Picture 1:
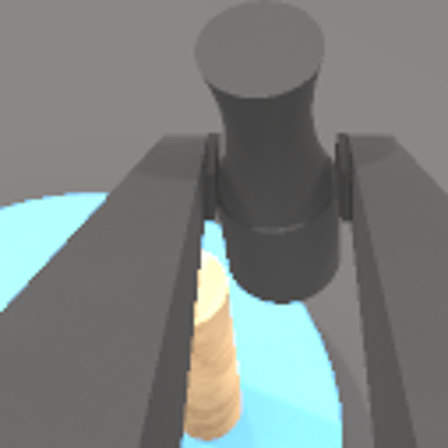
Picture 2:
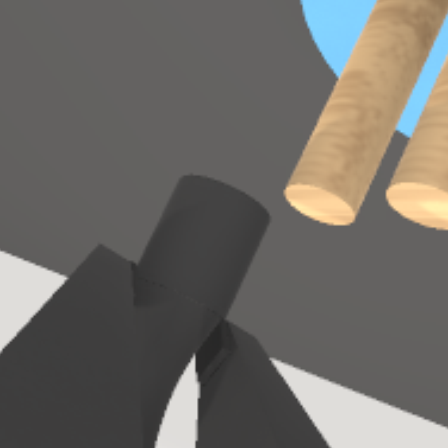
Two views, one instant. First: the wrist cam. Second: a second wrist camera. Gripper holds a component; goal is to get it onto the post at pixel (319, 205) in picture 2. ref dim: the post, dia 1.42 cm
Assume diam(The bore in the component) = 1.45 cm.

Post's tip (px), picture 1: [185, 285]
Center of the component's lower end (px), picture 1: [283, 253]
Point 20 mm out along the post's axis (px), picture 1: [174, 228]
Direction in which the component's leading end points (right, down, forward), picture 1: [0.07, 0.69, 0.72]
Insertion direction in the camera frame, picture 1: [0.02, 0.64, 0.77]
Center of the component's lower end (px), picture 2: [224, 199]
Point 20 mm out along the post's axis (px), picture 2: [276, 296]
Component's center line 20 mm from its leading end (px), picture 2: [179, 295]
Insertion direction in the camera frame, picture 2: [0.44, -0.86, 0.25]
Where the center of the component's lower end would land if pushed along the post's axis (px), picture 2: [244, 161]
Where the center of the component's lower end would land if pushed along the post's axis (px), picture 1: [284, 277]
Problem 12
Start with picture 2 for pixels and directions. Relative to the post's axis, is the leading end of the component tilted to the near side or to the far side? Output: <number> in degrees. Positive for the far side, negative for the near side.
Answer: -5
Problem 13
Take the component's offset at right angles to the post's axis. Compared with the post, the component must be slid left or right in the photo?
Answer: Right
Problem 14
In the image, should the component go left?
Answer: No
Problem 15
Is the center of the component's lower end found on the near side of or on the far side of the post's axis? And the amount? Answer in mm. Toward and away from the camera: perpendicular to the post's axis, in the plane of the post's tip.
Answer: 4 mm to the near side
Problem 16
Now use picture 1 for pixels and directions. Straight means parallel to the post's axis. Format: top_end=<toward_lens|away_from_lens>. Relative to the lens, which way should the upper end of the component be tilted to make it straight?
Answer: top_end=toward_lens
